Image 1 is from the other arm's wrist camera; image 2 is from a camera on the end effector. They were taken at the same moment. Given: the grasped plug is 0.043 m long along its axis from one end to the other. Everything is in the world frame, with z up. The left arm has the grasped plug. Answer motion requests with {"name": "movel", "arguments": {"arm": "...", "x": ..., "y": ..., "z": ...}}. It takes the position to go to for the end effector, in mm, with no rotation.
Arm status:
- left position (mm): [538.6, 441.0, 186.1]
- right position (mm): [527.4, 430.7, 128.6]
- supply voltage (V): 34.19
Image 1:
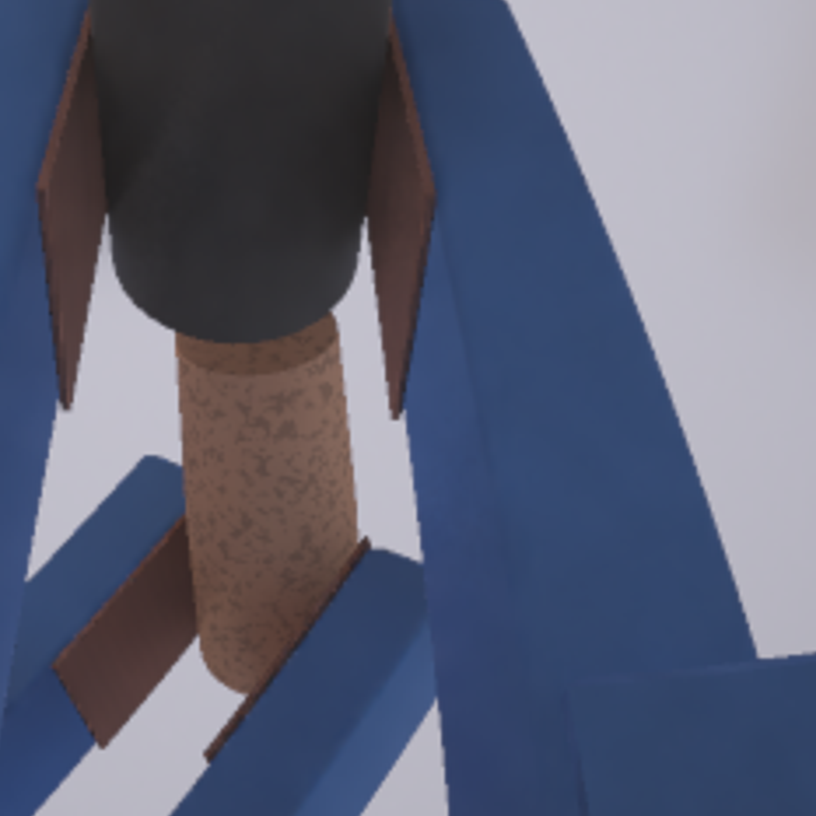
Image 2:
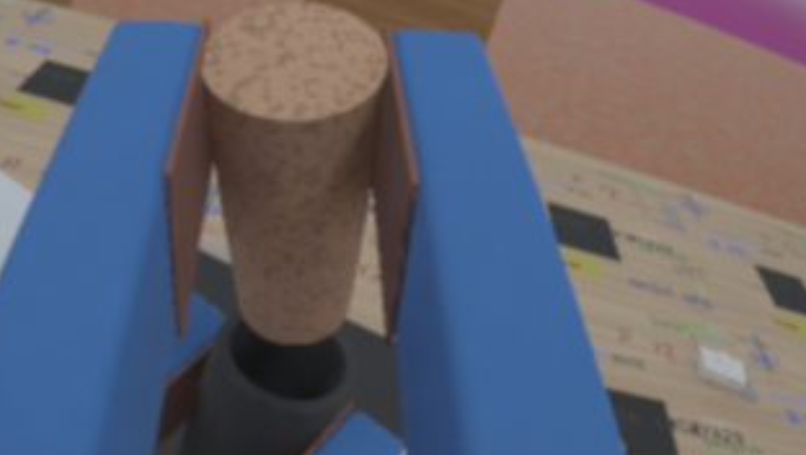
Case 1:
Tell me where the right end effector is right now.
[527.4, 430.7, 128.6]

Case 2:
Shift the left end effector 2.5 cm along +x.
{"name": "movel", "arguments": {"arm": "left", "x": 563.6, "y": 441.0, "z": 186.1}}
